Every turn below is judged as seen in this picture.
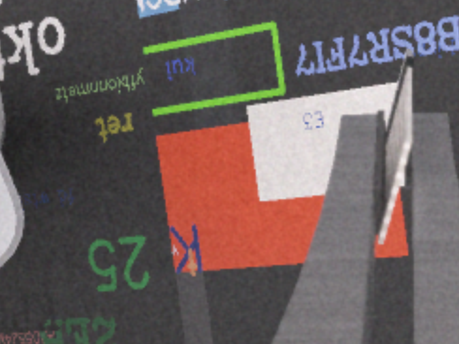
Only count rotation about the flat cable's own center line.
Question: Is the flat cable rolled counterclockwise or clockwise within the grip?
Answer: Clockwise
